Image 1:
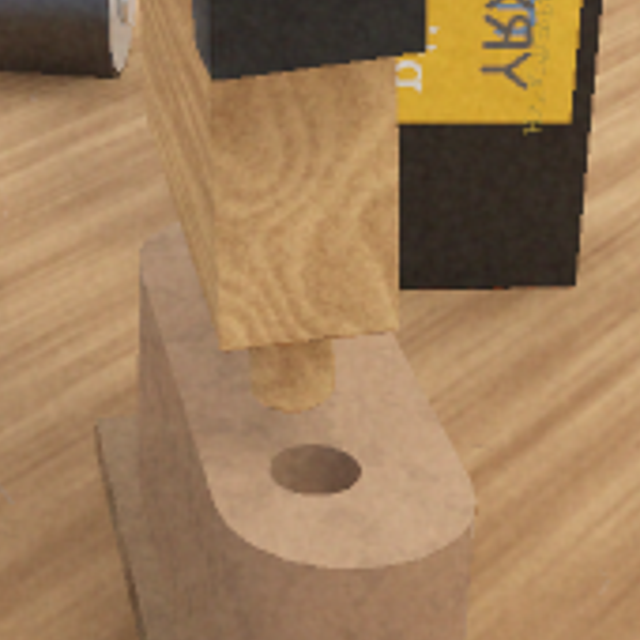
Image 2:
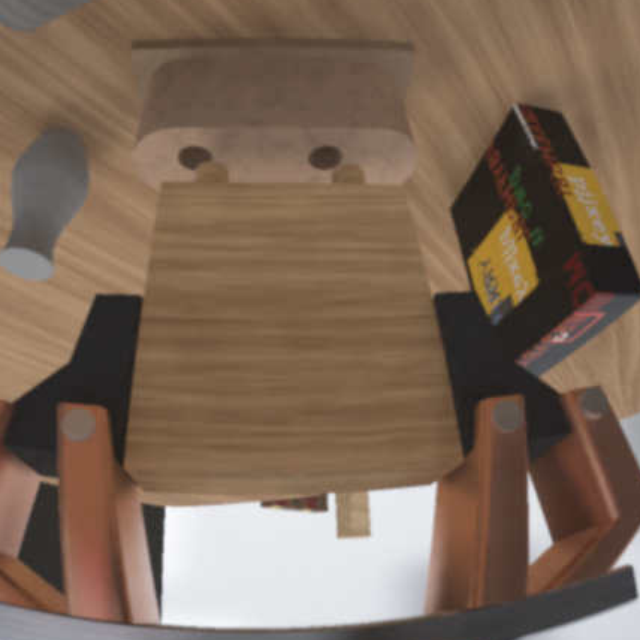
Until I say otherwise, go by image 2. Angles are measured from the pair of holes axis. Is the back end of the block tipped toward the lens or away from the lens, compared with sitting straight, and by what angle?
Toward the lens, 3°

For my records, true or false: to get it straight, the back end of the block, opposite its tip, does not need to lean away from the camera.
False

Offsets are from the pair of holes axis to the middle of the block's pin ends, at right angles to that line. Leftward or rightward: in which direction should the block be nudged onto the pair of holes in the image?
Leftward

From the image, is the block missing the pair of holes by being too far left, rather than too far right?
No

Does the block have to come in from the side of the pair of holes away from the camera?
No

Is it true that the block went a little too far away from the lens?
No

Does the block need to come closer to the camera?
No.
